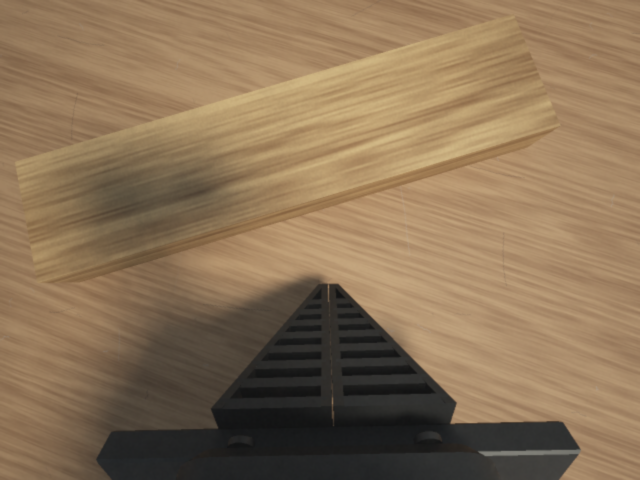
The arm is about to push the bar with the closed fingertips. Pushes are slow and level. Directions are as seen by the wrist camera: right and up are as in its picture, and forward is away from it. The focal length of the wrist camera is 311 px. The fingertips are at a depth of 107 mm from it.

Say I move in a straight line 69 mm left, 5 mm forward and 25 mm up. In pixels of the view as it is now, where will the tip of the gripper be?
(135, 221)

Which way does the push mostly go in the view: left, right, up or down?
left

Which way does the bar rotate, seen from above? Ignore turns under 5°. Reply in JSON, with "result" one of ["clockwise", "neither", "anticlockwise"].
{"result": "clockwise"}
